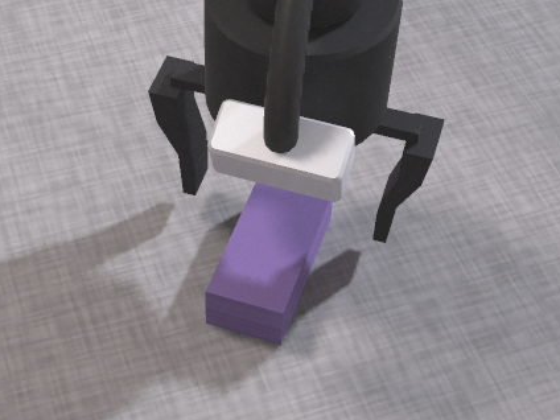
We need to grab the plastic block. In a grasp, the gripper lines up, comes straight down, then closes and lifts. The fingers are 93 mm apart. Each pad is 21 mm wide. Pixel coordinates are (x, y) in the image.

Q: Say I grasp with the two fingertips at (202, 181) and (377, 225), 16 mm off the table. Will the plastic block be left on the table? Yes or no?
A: No
